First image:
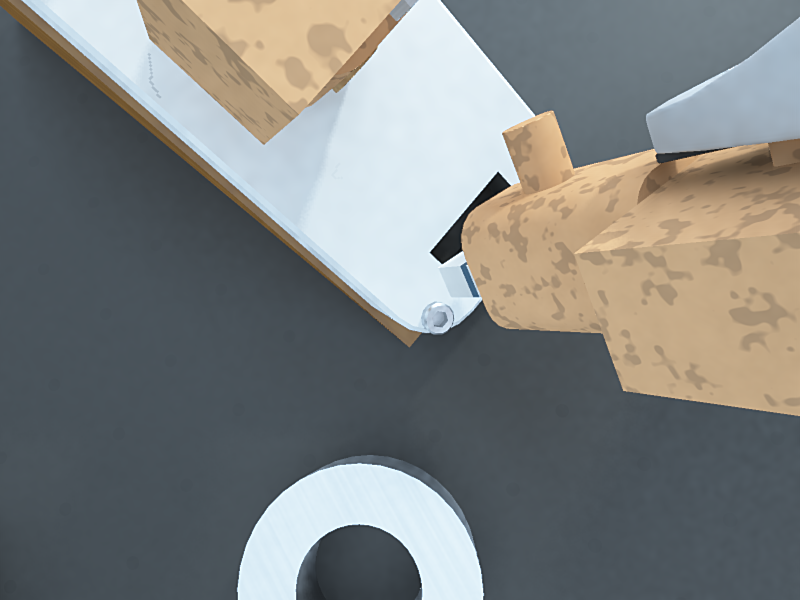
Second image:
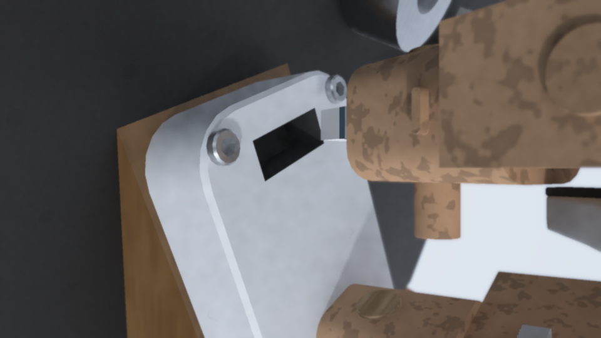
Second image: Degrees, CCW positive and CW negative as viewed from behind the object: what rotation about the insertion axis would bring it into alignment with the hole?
23°

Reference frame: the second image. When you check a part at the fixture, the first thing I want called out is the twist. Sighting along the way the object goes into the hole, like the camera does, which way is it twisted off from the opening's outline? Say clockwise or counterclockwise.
clockwise

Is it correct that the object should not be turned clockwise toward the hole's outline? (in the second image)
Yes

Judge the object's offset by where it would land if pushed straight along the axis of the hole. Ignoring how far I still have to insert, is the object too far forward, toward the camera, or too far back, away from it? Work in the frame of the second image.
It's too far back.

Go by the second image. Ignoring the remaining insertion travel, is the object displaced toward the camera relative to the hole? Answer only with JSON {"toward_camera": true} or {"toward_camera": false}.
{"toward_camera": false}

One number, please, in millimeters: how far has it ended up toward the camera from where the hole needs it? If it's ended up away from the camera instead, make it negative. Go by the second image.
-6.8 mm

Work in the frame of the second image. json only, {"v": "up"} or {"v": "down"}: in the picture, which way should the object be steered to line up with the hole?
{"v": "down"}

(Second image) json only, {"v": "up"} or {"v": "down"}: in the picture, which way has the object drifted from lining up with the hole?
{"v": "up"}

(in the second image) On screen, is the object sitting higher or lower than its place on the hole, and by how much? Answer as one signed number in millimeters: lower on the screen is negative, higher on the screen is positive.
+1.6 mm

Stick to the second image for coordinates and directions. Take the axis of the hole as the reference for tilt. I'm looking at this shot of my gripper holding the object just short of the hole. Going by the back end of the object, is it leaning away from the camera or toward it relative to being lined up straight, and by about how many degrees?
Toward the camera, 18°

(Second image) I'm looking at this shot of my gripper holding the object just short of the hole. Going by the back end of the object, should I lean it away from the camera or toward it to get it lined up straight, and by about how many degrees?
Away from the camera, 18°
